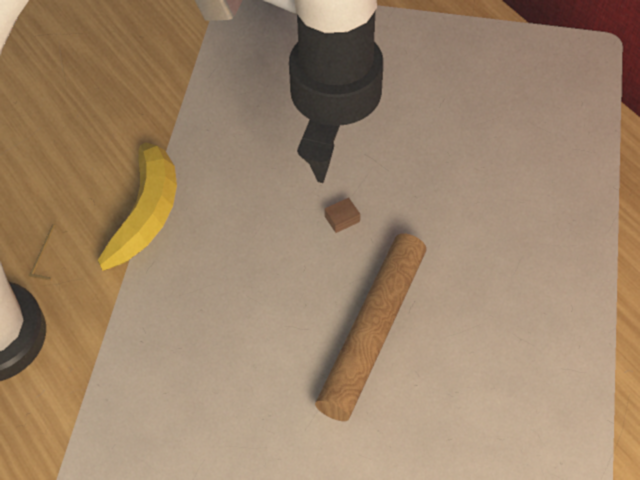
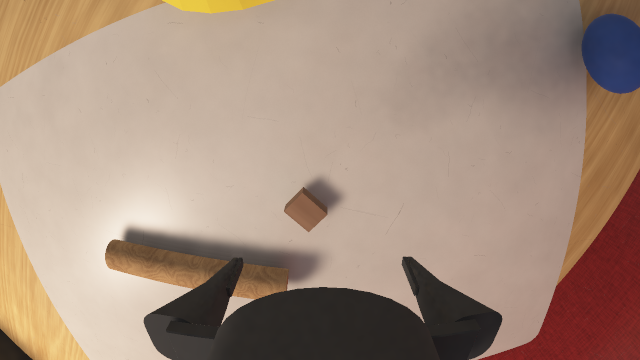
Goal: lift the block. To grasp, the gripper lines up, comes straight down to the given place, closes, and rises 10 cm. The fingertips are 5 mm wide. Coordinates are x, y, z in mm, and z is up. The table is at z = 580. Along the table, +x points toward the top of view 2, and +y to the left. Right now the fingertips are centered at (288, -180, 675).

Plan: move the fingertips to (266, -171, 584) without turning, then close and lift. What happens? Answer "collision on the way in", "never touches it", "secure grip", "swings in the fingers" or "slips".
slips

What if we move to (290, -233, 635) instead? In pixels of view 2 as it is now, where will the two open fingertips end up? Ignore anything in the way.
(342, 225) and (463, 221)

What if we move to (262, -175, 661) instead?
(244, 284) and (381, 284)

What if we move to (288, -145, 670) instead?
(184, 252) and (332, 256)

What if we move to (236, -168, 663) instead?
(239, 316) and (367, 318)

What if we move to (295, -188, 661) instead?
(261, 236) and (410, 234)

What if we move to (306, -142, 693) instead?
(155, 245) and (329, 251)

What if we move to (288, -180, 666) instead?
(246, 252) and (398, 251)

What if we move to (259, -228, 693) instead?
(336, 329) and (482, 315)
